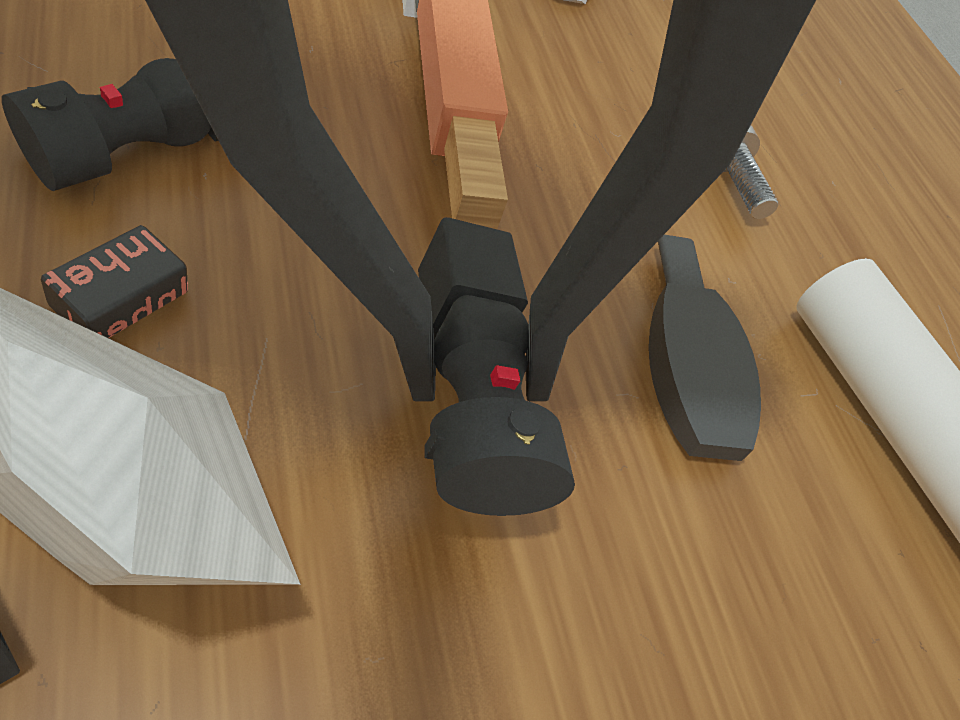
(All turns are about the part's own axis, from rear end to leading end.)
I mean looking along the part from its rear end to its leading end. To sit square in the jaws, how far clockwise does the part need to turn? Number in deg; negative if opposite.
-23
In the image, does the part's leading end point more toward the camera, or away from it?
Away
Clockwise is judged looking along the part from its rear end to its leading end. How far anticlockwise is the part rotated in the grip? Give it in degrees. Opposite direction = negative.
-23
